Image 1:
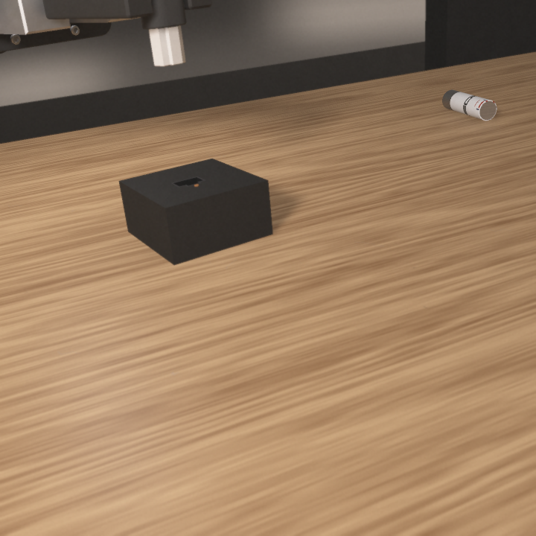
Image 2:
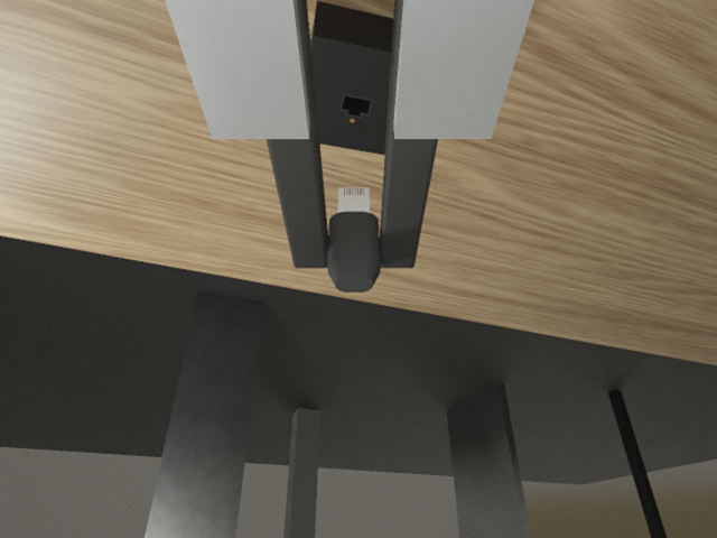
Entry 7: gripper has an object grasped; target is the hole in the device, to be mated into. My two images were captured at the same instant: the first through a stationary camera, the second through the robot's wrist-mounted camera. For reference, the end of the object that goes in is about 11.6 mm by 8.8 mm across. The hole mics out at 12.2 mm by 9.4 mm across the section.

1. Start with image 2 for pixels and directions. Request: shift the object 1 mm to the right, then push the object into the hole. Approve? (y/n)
No. Twist the object 13 degrees clockwise, as seen from its rear end. Then make that move, and slide it straight in.

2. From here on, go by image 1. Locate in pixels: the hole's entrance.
(188, 181)

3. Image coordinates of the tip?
(170, 64)

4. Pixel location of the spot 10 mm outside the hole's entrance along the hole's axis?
(185, 160)

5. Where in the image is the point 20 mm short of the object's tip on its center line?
(162, 14)

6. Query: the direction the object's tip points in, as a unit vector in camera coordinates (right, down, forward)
[0.10, 0.91, 0.39]

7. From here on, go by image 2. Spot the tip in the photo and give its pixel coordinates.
(353, 193)

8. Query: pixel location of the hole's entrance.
(356, 105)

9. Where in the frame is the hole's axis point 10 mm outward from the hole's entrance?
(356, 119)

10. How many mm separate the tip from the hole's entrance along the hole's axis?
52 mm

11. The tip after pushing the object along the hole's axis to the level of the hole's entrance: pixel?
(354, 105)

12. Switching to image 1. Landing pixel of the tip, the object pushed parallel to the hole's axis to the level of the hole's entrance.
(186, 182)
